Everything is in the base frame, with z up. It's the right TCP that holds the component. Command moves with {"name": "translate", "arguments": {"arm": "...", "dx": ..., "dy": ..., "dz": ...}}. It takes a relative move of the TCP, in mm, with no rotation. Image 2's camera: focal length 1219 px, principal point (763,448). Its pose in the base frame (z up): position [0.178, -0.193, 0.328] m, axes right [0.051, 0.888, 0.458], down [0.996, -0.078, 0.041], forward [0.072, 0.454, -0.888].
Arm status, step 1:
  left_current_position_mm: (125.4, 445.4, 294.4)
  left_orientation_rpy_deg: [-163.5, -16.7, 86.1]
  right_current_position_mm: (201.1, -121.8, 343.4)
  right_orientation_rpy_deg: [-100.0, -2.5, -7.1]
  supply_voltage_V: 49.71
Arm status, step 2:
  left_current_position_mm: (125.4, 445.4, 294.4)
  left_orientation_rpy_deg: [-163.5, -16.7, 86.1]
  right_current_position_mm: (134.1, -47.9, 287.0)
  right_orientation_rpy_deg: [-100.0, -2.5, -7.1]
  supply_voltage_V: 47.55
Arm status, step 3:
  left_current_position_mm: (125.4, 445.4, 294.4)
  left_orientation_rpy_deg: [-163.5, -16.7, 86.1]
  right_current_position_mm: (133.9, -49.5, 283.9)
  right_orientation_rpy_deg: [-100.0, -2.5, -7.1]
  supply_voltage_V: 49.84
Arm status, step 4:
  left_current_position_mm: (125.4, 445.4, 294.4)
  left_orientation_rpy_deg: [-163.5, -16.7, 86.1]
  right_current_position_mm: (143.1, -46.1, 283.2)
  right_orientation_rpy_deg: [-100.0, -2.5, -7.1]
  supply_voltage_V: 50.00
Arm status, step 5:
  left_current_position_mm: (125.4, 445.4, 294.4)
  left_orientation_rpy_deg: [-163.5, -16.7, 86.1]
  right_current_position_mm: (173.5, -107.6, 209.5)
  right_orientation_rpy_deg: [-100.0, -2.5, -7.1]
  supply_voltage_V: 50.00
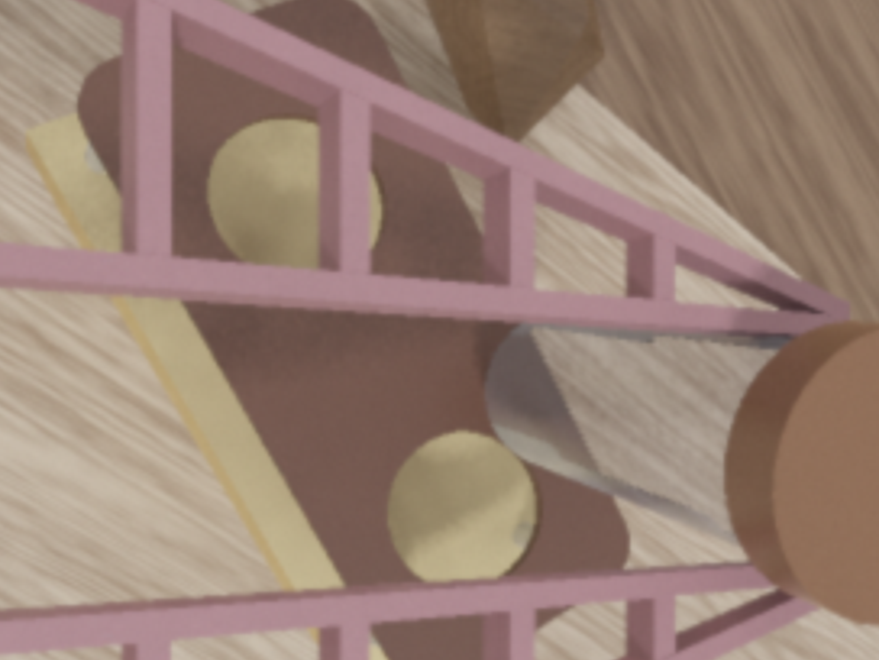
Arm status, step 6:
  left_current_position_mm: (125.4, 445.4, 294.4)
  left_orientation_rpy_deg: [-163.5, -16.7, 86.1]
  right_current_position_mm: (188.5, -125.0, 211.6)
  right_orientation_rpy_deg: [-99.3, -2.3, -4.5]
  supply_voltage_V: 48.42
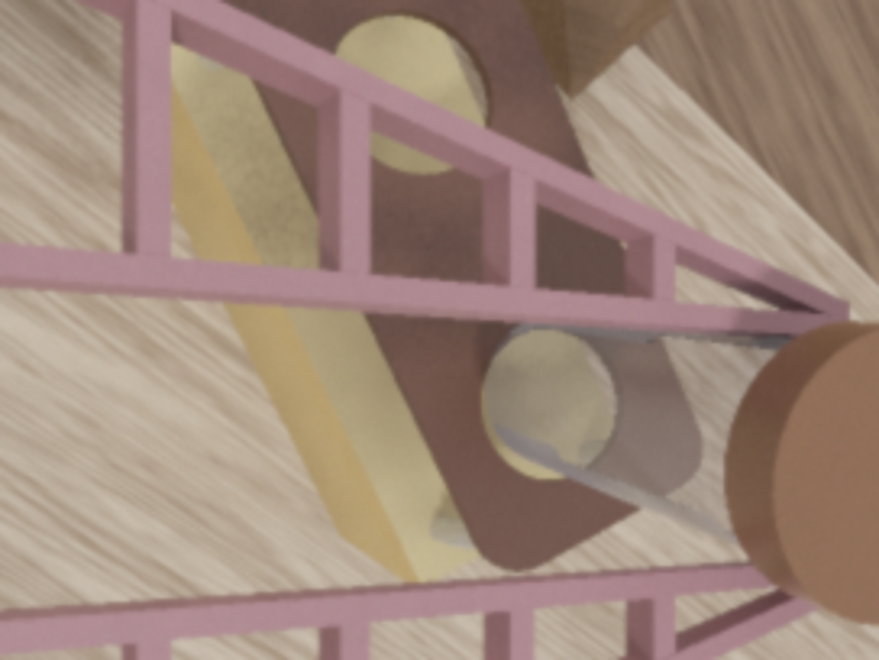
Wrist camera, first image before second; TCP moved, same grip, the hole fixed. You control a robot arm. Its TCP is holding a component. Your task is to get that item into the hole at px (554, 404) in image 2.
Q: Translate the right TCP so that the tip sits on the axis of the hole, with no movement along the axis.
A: {"name": "translate", "arguments": {"arm": "right", "dx": 2.1, "dy": 4.8, "dz": -0.4}}
